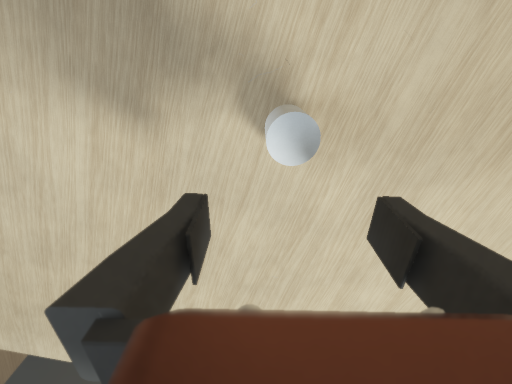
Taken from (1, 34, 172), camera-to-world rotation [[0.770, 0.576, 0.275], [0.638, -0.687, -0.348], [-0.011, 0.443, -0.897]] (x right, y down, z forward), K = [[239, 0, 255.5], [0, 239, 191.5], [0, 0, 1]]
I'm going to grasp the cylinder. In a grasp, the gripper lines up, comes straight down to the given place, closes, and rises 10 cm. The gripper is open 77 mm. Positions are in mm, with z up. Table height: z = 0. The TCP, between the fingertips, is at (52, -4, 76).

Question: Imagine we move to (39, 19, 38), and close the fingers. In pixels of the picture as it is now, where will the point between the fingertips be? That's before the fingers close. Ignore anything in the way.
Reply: (293, 144)

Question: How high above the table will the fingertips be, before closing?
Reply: 38 mm

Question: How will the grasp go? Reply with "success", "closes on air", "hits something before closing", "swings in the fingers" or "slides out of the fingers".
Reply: closes on air
